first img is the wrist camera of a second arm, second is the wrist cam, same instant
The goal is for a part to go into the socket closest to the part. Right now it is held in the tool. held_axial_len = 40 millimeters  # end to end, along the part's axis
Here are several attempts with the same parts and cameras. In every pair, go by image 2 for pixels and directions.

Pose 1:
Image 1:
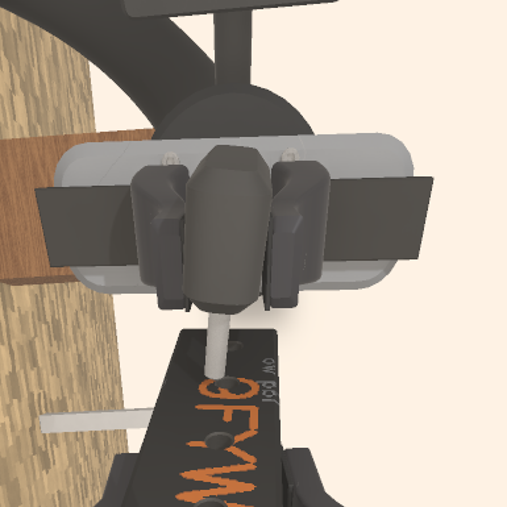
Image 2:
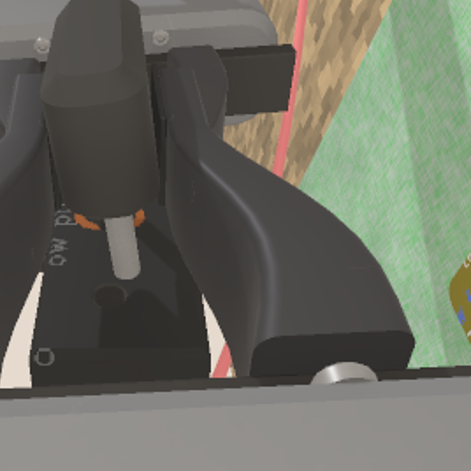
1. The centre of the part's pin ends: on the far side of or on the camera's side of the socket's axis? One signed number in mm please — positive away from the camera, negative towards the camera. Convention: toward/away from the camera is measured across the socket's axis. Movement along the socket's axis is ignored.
2.3
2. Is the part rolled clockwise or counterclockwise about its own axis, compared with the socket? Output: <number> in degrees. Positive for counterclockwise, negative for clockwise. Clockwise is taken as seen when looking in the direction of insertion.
1

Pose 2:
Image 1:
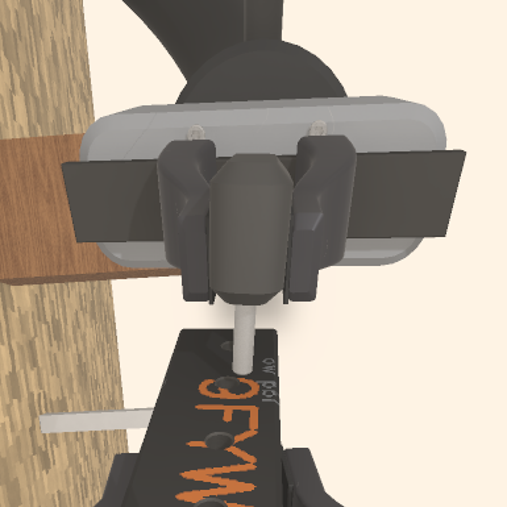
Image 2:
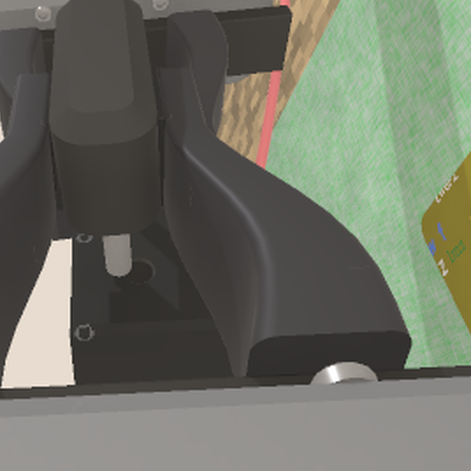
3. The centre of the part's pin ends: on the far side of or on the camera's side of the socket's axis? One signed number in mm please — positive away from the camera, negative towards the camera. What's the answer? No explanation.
-0.4
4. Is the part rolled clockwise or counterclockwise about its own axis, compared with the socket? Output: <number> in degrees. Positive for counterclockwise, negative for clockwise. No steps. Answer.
0
